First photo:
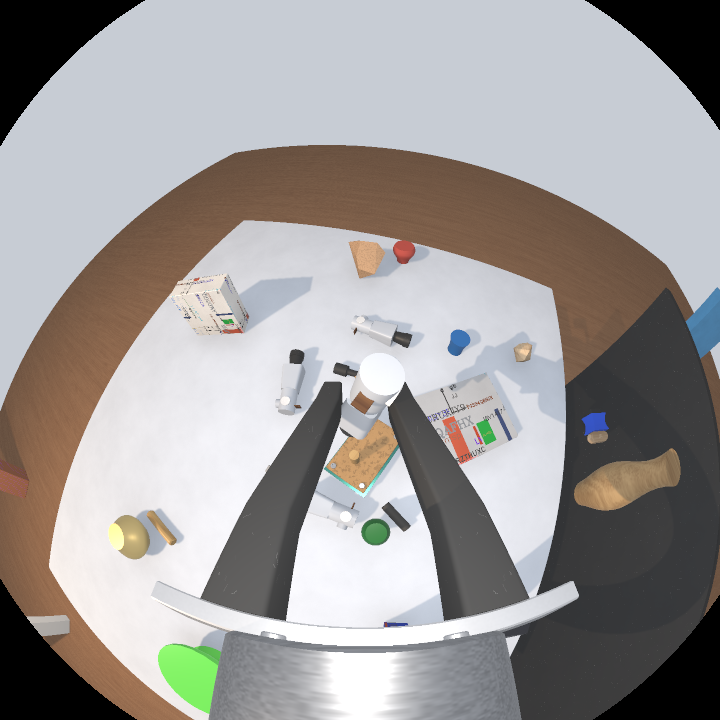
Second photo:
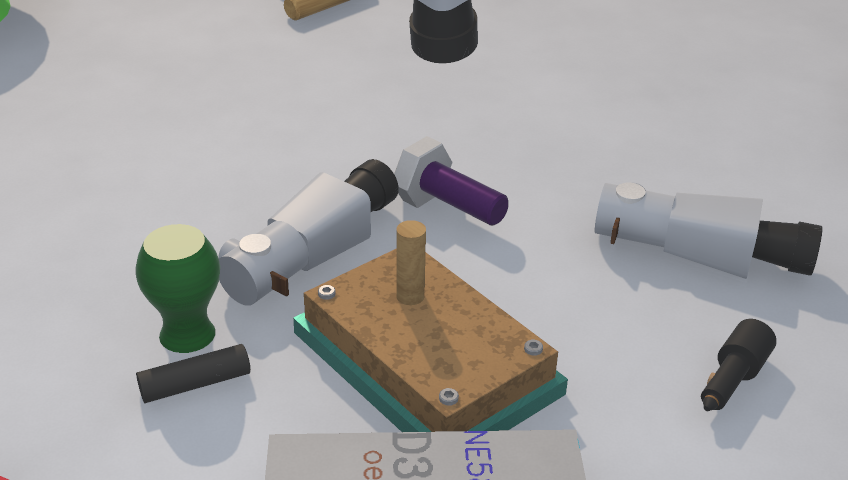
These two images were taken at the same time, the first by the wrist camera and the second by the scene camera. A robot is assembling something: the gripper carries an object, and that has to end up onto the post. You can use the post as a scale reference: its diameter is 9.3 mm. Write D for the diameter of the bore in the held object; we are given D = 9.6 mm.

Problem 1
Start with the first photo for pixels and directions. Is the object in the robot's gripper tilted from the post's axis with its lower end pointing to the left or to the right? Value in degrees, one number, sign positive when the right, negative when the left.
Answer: -11.6

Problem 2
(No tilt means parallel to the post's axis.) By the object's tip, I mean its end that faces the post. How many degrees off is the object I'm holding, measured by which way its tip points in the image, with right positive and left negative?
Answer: -11.6°

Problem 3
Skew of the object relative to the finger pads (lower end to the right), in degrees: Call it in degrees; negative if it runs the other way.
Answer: -11.6

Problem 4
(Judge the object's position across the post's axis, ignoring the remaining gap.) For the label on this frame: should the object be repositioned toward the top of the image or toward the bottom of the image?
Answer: Bottom

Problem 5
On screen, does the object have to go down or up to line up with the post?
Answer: Down

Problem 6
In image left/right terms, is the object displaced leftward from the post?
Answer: No

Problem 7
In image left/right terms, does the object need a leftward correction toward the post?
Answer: Yes

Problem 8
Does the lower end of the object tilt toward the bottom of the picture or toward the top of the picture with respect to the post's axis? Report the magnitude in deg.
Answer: Up, 1.4°
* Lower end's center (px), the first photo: [352, 424]
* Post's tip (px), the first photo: [354, 454]
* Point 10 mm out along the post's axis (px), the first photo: [353, 452]
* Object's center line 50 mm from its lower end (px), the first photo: [367, 398]
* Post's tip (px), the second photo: [411, 228]
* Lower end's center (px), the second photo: [444, 42]
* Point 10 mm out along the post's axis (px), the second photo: [411, 202]
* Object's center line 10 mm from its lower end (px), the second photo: [442, 13]
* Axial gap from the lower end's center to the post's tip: 67 mm
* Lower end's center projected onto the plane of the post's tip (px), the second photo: [438, 236]
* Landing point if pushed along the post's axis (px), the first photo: [355, 445]

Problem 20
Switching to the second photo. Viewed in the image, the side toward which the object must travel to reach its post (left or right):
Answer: Left

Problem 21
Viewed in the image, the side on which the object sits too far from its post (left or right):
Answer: Right
